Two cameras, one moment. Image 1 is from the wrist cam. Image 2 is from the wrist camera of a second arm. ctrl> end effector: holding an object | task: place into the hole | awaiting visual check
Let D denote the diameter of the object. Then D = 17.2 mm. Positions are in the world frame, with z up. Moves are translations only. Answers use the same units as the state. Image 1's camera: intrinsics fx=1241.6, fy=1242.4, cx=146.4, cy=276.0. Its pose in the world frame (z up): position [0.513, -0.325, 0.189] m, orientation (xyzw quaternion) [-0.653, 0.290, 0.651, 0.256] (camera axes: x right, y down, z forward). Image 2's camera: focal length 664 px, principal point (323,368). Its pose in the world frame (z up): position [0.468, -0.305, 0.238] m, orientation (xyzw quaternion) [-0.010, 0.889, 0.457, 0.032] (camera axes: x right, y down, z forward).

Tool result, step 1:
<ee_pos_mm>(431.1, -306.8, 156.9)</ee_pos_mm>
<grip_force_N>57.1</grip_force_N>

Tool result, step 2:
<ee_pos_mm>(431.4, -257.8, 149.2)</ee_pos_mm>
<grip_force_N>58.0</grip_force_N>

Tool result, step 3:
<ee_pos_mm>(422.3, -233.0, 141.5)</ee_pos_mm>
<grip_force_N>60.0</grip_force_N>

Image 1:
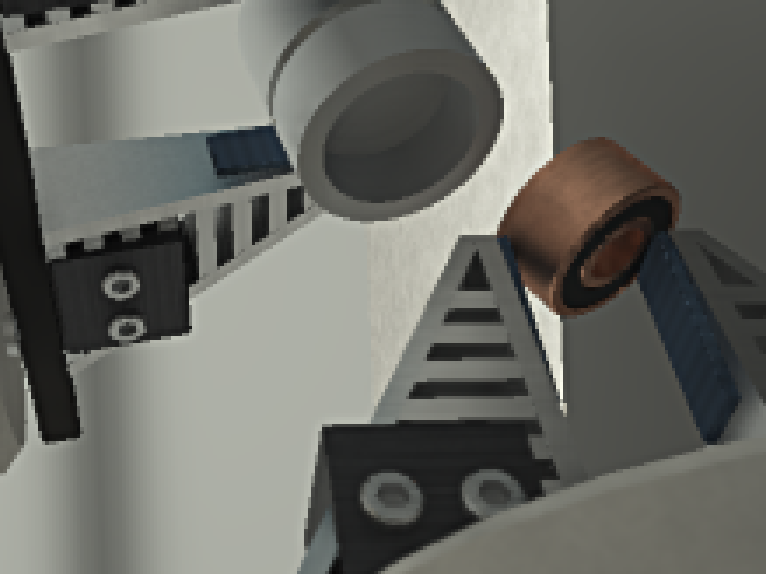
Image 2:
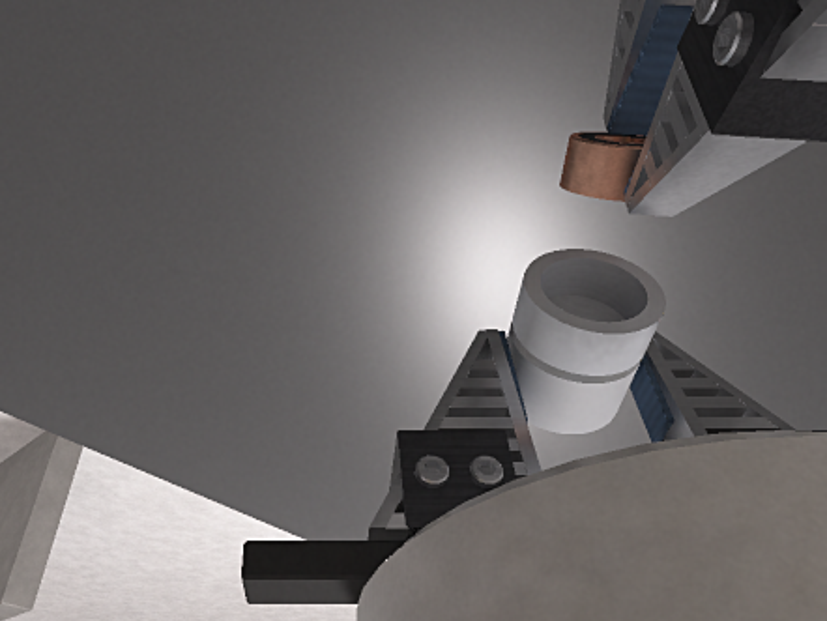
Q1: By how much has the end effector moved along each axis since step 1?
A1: (-8.8, 73.8, -15.4)
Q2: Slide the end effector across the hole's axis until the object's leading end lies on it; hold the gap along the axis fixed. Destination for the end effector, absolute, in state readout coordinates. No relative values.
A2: (425.2, -235.3, 155.3)
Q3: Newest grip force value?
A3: 60.0 N
